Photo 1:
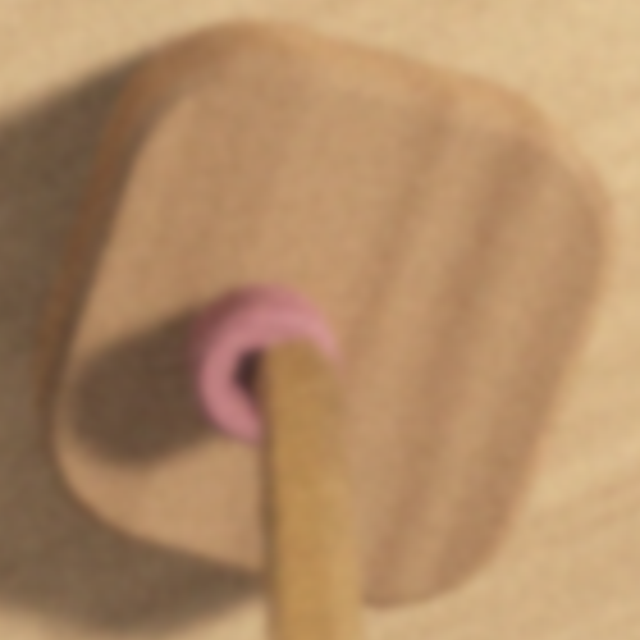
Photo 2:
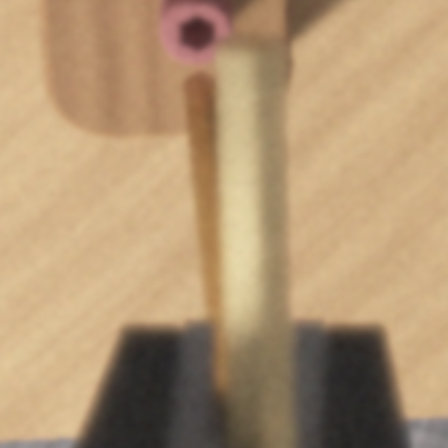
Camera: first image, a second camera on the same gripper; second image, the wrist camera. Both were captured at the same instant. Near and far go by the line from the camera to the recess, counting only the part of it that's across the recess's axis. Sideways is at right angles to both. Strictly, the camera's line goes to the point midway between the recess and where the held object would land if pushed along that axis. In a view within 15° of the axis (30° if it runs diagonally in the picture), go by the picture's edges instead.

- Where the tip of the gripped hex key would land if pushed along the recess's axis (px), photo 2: [198, 56]
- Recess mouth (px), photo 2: [197, 33]
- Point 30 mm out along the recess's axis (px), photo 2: [209, 224]

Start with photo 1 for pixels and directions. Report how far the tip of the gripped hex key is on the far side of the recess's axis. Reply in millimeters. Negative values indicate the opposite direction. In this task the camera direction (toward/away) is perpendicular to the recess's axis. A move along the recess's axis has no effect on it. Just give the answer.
-1.7

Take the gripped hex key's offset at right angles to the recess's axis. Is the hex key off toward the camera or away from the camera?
toward the camera
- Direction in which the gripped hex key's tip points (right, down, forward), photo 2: [-0.11, -0.22, 0.97]

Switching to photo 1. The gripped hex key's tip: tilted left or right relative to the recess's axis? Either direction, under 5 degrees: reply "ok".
Right

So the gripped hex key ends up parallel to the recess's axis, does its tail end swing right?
Yes
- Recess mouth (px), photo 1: [267, 380]

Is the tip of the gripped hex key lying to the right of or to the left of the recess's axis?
Right

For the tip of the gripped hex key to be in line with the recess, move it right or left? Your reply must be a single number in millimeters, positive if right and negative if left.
-1.2
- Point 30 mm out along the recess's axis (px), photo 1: [346, 608]
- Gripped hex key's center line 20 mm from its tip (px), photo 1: [311, 594]
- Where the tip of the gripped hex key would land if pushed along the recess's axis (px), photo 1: [283, 333]

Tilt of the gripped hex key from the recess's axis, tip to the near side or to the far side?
Near side

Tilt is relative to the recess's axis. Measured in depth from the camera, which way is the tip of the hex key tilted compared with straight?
Toward the camera
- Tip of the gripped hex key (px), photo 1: [296, 368]
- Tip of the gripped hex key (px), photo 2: [200, 89]
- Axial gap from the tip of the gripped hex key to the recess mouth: 5.8 mm
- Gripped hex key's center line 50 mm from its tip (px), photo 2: [234, 360]

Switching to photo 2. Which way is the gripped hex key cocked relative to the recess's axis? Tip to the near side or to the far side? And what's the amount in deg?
Far side, 9 degrees

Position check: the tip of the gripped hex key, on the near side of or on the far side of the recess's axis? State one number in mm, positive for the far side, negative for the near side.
+2.0

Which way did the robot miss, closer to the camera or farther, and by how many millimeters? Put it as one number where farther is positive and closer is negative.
+2.0 mm
